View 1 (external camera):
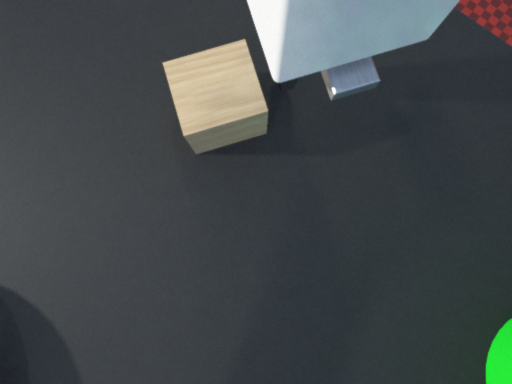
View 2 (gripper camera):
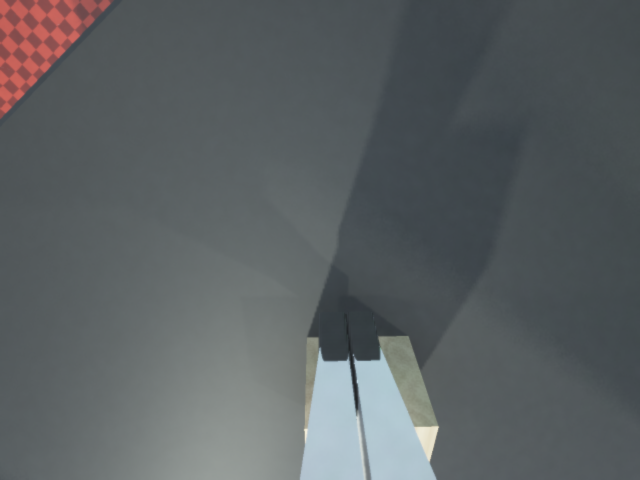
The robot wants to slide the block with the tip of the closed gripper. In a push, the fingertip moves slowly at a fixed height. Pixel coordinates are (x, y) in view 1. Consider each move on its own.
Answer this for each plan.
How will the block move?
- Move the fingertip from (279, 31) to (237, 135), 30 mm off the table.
It slides, and turns clockwise by about 25° (seen from above).
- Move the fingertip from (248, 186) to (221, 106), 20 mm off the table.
It slides along with almost no turn.
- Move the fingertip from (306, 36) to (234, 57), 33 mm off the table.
It slides, and turns counterclockwise by about 10° (seen from above).
